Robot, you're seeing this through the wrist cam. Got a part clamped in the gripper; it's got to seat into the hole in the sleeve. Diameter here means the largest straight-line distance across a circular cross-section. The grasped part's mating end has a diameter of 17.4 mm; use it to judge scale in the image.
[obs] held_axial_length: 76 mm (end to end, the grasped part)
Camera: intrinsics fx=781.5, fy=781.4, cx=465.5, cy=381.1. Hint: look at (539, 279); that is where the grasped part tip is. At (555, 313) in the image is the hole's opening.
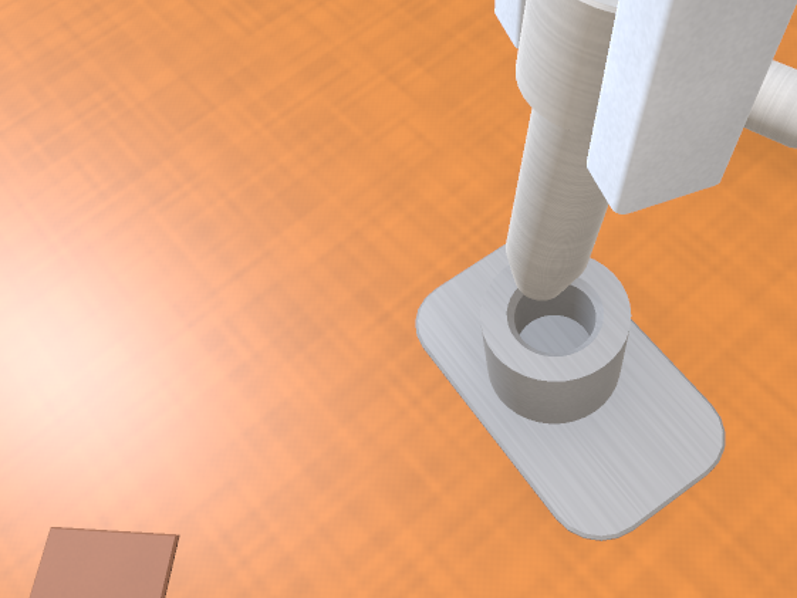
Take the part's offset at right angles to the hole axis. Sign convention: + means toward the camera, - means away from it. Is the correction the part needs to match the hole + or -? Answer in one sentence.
The correction is +.

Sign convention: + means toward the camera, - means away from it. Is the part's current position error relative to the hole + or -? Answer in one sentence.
The error is -.

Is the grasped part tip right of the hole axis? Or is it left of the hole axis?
Left

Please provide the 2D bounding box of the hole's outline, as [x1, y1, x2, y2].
[514, 278, 596, 350]

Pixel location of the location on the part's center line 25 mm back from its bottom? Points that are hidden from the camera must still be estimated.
(560, 203)

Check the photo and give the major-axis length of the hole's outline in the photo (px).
82 px

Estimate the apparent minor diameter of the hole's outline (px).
71 px

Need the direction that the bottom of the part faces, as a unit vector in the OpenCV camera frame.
[-0.07, 0.46, 0.89]

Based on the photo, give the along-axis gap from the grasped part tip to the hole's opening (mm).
1 mm

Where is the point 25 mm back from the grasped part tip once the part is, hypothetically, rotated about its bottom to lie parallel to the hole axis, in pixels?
(539, 209)

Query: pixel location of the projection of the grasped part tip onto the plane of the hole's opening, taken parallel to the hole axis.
(539, 282)
